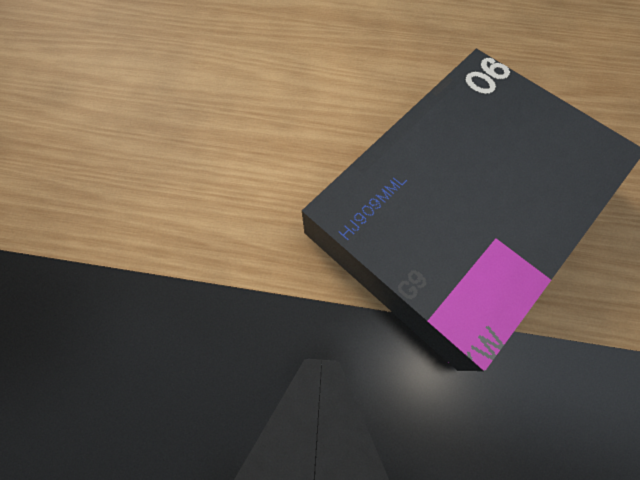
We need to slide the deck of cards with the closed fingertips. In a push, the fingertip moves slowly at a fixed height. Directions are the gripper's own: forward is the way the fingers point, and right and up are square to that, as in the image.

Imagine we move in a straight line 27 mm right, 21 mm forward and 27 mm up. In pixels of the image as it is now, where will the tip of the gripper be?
[414, 258]

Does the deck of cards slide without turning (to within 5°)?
Yes

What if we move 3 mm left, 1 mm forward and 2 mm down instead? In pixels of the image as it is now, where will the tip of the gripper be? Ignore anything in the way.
[310, 371]

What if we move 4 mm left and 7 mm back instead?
[306, 382]
